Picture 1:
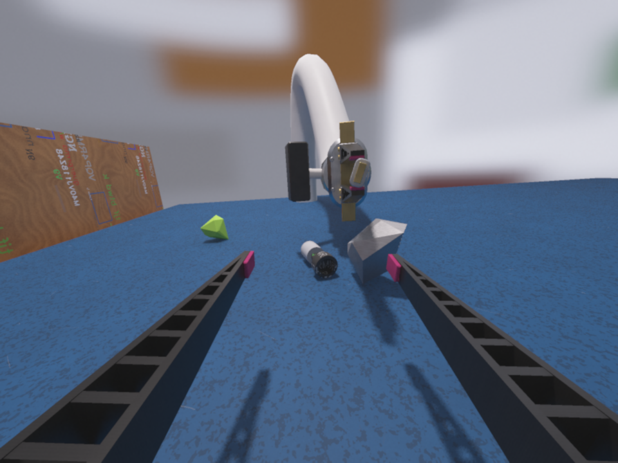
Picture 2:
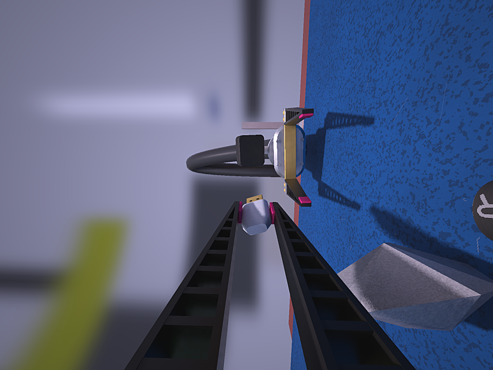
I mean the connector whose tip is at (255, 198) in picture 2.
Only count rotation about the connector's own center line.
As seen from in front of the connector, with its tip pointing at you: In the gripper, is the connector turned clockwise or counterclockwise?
Clockwise

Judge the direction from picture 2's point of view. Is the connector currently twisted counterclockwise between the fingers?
Yes

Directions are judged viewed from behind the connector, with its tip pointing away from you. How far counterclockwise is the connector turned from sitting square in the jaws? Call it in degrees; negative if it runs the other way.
19
